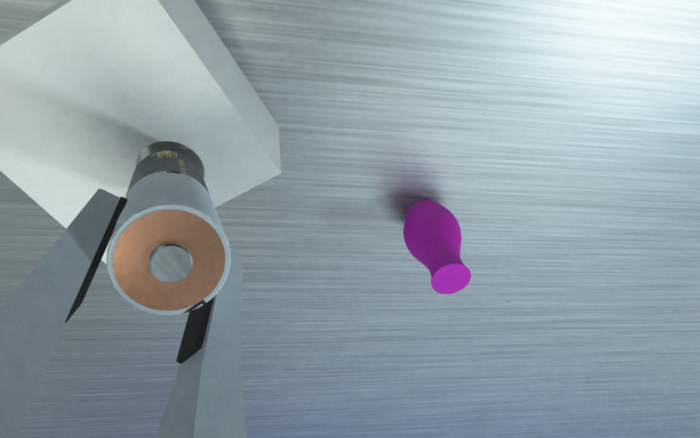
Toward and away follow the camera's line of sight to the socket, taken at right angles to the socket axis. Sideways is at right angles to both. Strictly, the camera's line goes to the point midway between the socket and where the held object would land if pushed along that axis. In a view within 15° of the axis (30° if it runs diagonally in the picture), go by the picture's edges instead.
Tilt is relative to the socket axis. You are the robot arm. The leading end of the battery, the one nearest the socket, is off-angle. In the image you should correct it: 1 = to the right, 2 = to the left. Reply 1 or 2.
1
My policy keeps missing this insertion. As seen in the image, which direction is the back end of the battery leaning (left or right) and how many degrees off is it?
Right, 3 degrees
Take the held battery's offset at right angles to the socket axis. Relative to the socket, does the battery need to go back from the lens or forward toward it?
Back from the lens, 2 mm.
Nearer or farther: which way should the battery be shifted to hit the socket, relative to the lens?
Farther
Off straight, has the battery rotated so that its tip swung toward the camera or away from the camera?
Away from the camera
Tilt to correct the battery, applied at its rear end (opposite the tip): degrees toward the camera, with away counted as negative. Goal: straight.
-23°
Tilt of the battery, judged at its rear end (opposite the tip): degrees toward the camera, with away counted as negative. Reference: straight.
23°
